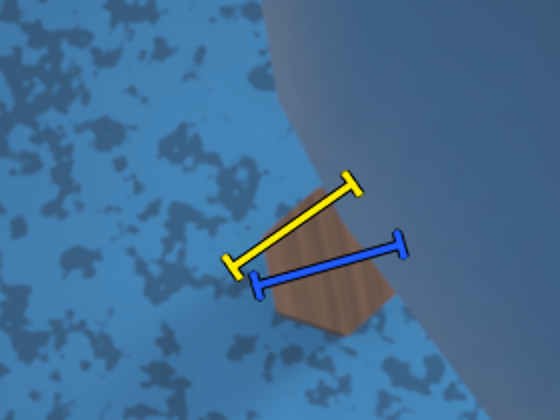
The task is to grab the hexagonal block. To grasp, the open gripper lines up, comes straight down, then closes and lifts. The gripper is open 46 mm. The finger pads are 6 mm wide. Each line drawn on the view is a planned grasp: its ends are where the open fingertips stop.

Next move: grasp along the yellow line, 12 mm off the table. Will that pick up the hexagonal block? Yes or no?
No
